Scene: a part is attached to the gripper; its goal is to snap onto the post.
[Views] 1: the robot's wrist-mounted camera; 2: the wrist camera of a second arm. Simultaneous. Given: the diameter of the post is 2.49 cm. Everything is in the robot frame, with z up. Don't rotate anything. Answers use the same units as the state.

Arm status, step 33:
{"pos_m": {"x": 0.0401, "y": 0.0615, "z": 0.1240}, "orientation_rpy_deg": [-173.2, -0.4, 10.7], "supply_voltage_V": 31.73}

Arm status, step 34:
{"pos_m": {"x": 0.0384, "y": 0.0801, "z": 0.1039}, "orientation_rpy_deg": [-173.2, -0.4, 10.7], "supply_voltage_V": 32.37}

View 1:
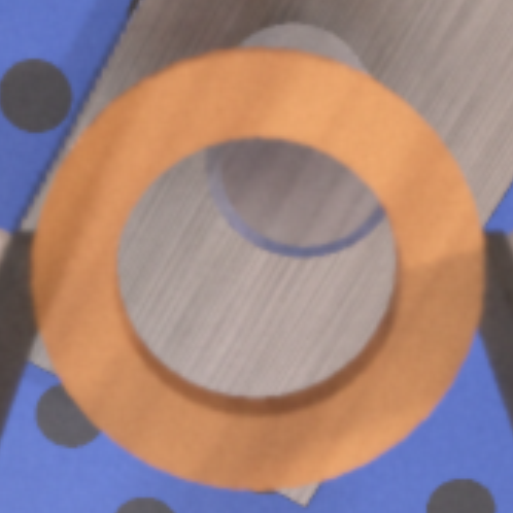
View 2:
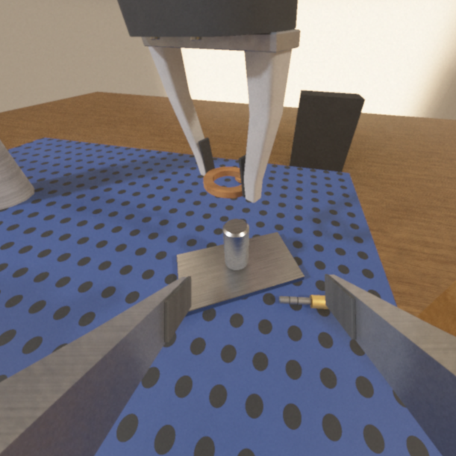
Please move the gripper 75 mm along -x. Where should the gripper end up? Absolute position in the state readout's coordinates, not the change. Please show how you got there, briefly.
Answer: Now at {"x": 0.0384, "y": 0.0801, "z": 0.1039}
Move by {"x": -0.0750, "y": 0.0000, "z": 0.0000}
x: 0.0384 - 0.0750 = -0.0366
y: 0.0801 + 0.0000 = 0.0801
z: 0.1039 + 0.0000 = 0.1039
=> {"x": -0.0366, "y": 0.0801, "z": 0.1039}

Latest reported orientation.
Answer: [-173.2, -0.4, 10.7]
